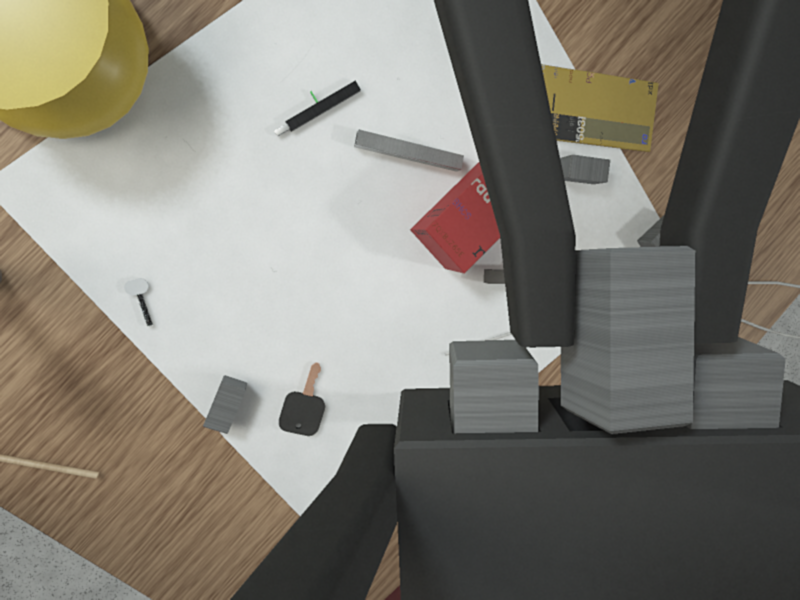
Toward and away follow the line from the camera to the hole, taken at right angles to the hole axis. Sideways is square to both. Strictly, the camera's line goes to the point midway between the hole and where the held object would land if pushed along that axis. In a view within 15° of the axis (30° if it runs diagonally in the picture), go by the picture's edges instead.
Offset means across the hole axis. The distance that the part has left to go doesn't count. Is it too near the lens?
Yes

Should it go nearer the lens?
No

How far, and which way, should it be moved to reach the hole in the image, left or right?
4 mm left

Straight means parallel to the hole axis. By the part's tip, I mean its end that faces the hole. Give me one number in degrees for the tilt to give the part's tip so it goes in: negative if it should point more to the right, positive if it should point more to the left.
+2°

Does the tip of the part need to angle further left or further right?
Further left

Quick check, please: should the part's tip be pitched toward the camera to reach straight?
No

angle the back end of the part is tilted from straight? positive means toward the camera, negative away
-6°
